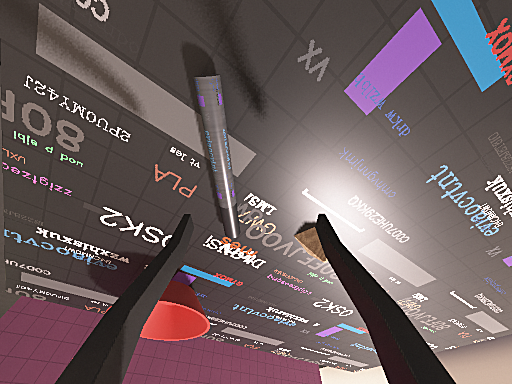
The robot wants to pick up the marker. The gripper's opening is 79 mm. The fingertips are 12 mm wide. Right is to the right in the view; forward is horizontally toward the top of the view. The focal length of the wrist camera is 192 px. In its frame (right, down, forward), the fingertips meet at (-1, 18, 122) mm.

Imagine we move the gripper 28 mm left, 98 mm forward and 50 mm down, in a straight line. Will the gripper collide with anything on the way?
No
